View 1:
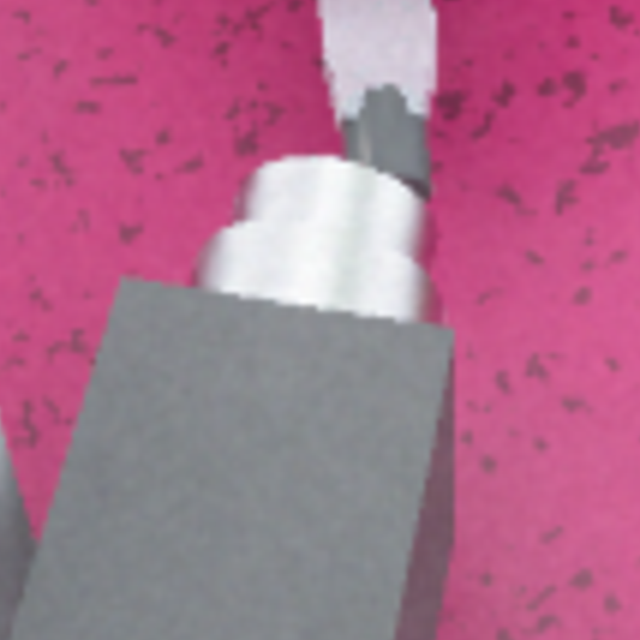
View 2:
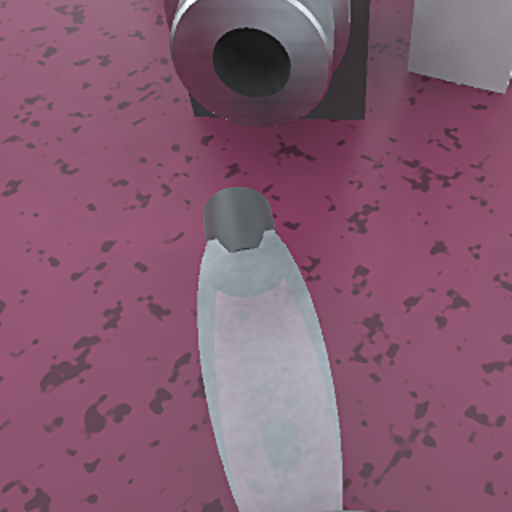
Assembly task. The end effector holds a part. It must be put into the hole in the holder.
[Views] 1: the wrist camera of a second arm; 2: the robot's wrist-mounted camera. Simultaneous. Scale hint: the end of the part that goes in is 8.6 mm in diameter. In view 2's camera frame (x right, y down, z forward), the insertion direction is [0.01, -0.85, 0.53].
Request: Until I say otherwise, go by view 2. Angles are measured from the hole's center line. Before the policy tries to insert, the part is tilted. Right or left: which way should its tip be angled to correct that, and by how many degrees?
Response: Right, 13.1 degrees
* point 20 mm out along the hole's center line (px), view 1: (379, 45)
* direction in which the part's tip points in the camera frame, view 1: [0.06, 0.81, -0.58]
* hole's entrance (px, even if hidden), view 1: (337, 215)
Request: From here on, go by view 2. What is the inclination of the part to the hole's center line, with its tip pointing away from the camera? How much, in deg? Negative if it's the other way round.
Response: 7.3
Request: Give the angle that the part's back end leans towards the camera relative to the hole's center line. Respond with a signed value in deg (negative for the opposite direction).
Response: 7.3
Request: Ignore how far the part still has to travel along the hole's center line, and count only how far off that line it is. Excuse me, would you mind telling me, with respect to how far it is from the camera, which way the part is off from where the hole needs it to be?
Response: Too far from the camera
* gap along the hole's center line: 11 mm
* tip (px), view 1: (389, 196)
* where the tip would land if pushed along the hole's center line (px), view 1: (367, 293)
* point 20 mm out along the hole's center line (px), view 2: (232, 188)
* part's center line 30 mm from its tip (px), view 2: (277, 424)
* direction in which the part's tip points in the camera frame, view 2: [-0.24, -0.79, 0.57]
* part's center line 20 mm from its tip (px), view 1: (377, 30)
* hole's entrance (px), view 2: (251, 64)
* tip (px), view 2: (236, 212)
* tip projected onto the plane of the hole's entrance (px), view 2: (246, 149)
